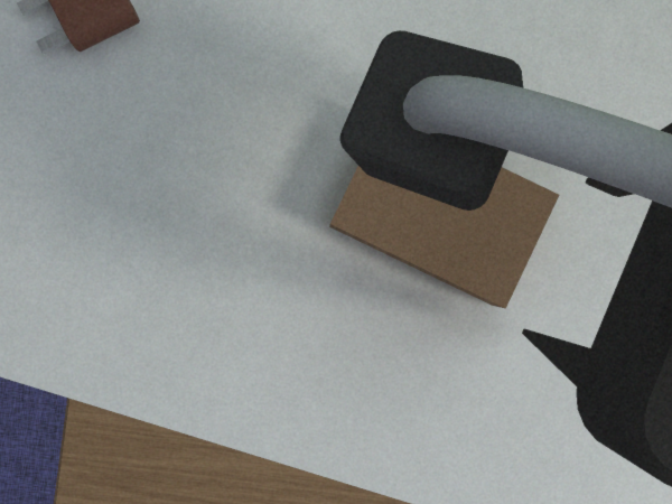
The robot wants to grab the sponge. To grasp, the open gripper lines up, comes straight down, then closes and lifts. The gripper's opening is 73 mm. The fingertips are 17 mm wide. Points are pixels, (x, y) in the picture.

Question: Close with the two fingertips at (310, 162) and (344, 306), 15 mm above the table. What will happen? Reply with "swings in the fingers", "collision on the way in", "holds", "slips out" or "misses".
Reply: slips out
